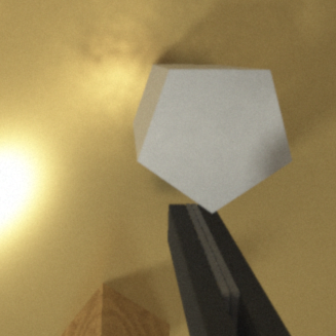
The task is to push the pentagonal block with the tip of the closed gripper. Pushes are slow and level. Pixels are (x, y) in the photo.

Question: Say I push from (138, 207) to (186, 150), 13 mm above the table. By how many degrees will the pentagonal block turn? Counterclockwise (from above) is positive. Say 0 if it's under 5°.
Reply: 24
